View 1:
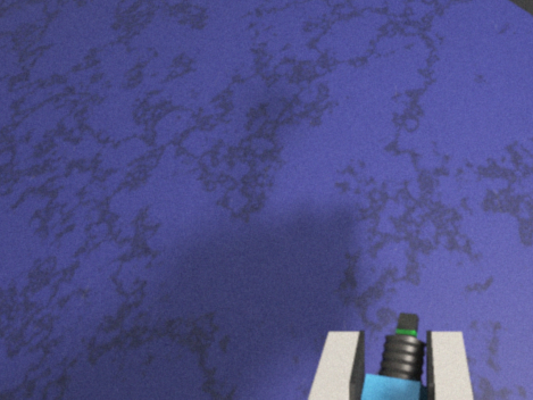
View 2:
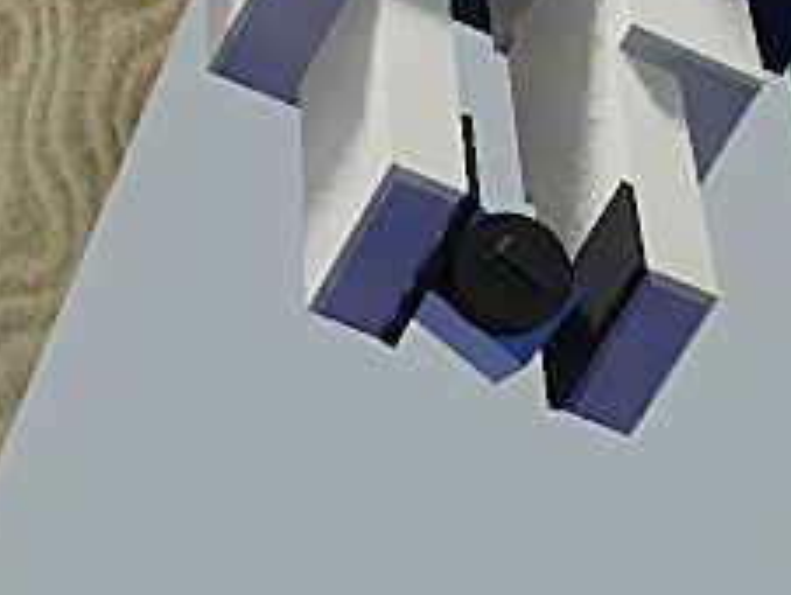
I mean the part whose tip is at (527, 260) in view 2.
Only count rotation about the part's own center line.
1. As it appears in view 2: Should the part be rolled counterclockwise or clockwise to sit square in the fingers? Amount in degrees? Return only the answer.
19° counterclockwise
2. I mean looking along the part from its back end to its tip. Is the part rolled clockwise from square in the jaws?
no
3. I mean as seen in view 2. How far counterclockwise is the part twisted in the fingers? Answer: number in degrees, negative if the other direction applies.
-19
